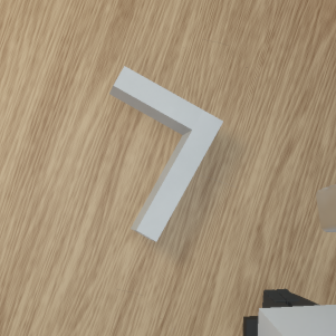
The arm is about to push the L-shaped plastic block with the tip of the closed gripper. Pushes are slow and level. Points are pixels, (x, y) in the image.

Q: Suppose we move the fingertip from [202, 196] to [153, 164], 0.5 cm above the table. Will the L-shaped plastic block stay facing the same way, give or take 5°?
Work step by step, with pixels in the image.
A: In the image, it goes mostly left.
The center of mass is at [167, 146].
The push's line passes below the center of mass.
Pushing left, below the center of mass, turns it clockwise.
Answer: No.
